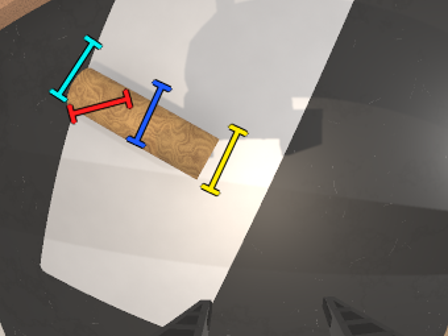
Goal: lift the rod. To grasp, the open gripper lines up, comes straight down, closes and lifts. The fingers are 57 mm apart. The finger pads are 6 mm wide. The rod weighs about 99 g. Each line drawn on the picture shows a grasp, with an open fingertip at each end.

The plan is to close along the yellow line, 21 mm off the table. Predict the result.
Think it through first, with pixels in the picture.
Open fingertips: (210, 189) and (238, 130)
Way in: clear.
Between the pads: nothing. They close 8 mm to the side of it.
Answer: The fingers miss it, and close on air.
